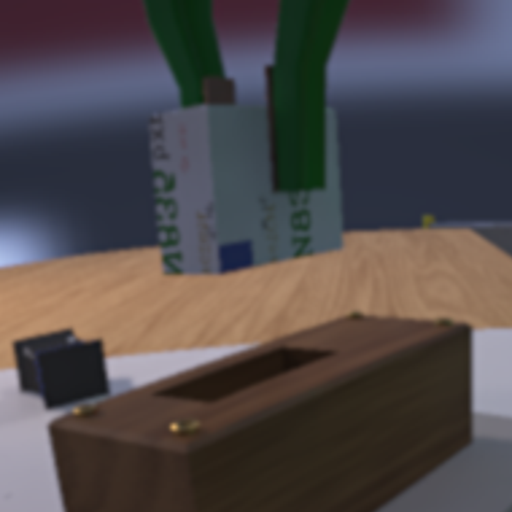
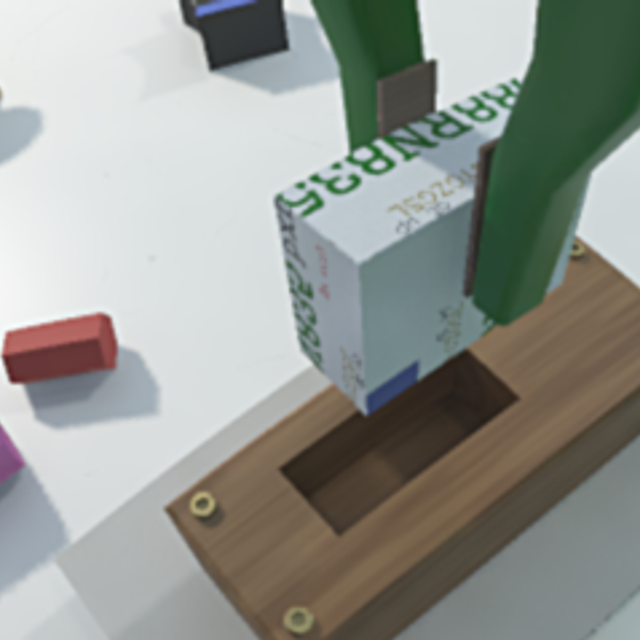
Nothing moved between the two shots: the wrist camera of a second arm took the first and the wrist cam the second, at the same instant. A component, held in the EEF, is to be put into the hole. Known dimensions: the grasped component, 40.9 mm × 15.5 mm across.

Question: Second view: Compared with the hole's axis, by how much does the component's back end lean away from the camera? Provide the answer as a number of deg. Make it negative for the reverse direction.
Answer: 0

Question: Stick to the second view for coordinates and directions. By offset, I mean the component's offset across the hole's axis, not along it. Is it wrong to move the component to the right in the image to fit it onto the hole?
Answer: Yes

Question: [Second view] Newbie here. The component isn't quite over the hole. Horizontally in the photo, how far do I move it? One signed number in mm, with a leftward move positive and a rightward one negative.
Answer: +4.3 mm

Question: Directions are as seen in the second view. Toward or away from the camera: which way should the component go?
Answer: Toward the camera
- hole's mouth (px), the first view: (250, 371)
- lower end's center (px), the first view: (258, 260)
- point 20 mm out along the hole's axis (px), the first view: (242, 275)
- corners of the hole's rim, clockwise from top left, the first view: (149, 394), (281, 346), (341, 351), (211, 403)
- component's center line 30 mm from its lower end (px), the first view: (248, 119)
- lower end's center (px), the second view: (436, 313)
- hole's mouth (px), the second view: (402, 431)
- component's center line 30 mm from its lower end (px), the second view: (447, 167)
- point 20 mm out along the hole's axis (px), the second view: (404, 365)
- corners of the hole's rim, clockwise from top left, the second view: (277, 468), (458, 340), (521, 398), (338, 537)
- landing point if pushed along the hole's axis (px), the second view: (430, 388)
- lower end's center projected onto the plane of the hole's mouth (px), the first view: (266, 359)
